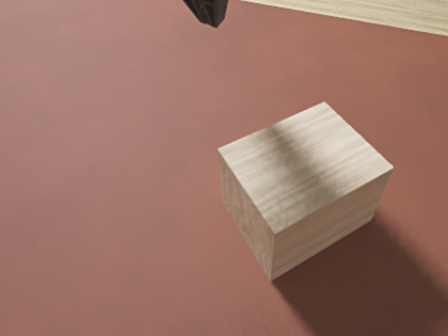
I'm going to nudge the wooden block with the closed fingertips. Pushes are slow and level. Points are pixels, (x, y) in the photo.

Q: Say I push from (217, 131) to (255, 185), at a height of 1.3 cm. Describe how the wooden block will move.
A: It slides, and turns counterclockwise by about 35° (seen from above).
